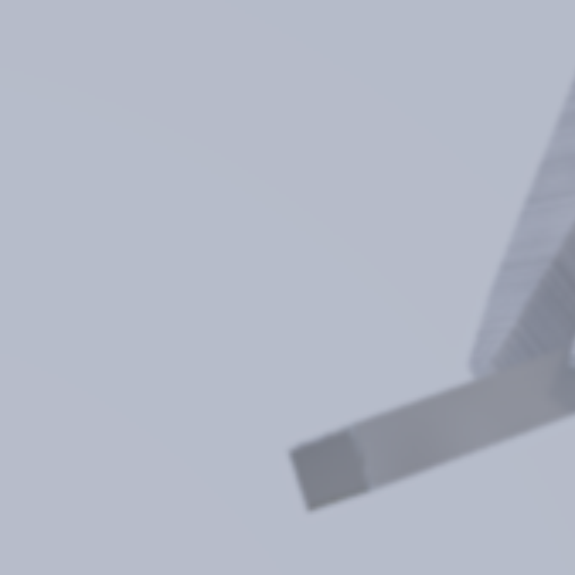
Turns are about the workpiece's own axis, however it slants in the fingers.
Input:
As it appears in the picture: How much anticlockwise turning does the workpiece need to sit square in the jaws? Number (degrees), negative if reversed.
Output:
-10

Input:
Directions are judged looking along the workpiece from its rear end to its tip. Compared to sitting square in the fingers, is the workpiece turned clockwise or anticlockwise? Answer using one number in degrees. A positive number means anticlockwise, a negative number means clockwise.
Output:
-10

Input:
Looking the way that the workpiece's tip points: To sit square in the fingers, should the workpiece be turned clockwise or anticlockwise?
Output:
Anticlockwise

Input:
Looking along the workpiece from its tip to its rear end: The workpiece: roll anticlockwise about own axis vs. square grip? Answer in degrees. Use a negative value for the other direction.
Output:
10
